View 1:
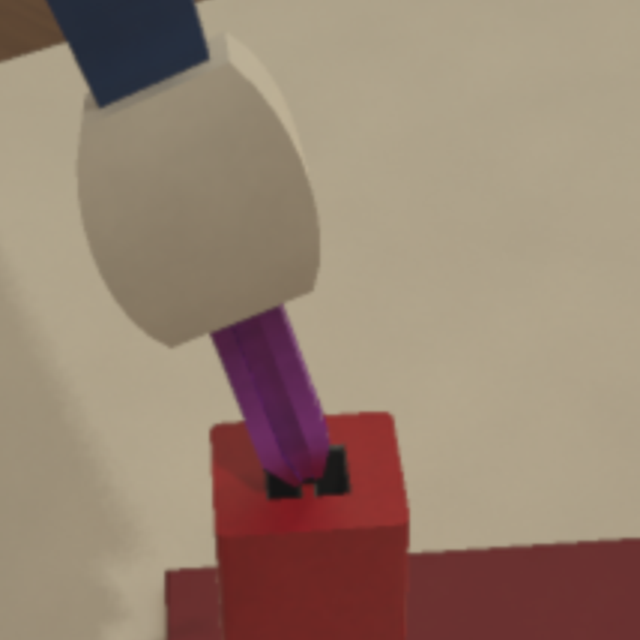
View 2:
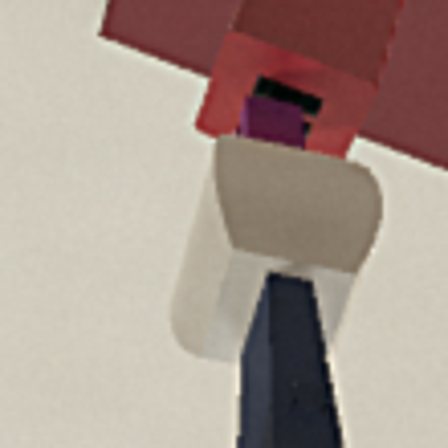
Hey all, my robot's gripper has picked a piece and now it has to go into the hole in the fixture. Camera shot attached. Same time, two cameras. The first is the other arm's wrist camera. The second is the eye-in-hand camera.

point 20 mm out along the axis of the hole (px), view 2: [212, 305]
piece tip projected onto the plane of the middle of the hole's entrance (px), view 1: [307, 483]

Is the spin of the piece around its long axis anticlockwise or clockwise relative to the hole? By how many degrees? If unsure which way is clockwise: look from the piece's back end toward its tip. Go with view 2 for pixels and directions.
2.5° anticlockwise
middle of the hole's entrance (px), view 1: [306, 471]
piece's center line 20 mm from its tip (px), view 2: [273, 261]
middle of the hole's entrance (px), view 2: [282, 109]

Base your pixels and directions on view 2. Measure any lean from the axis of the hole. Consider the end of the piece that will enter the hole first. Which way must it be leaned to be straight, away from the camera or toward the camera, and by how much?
Toward the camera, 17.8°
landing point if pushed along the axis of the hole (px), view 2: [267, 103]
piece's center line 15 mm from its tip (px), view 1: [223, 258]
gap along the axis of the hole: 0.6 mm
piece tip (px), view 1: [307, 475]
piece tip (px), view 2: [265, 108]
